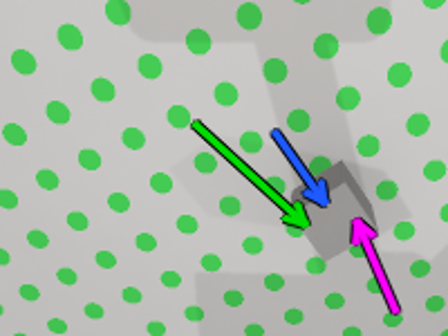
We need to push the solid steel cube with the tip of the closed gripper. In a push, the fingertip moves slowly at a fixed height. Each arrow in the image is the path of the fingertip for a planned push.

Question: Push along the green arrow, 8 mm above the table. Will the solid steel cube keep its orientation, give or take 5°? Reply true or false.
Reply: false
